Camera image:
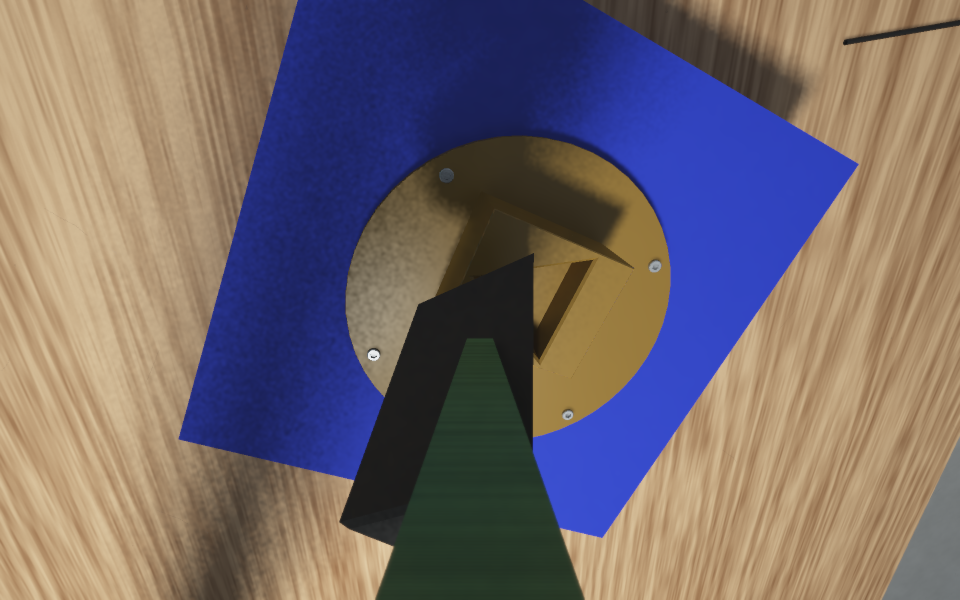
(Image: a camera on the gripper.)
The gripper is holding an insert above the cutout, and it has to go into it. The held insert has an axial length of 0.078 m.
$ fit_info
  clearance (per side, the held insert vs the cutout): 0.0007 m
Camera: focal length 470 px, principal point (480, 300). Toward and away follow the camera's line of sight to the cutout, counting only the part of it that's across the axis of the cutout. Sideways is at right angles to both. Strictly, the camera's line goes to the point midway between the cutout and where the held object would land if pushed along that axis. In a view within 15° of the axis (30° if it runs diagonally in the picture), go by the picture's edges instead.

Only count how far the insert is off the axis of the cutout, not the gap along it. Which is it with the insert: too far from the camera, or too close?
Too close to the camera, 14.6 mm.
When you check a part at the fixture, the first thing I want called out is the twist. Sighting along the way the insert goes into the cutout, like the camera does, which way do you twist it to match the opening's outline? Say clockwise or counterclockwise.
clockwise
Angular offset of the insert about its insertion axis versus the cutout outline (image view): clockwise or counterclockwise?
counterclockwise
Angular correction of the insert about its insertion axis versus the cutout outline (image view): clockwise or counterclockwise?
clockwise
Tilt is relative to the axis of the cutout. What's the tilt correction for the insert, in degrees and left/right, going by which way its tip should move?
16.6° left
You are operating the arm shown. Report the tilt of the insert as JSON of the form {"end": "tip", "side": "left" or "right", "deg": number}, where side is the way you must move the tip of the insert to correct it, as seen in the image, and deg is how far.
{"end": "tip", "side": "left", "deg": 16.6}
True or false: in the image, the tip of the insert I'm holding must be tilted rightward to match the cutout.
False
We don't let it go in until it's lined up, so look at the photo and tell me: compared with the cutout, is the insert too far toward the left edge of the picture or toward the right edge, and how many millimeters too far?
Toward the left edge, 14.4 mm
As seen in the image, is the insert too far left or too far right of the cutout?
Too far left
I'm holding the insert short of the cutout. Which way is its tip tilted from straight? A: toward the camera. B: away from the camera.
A
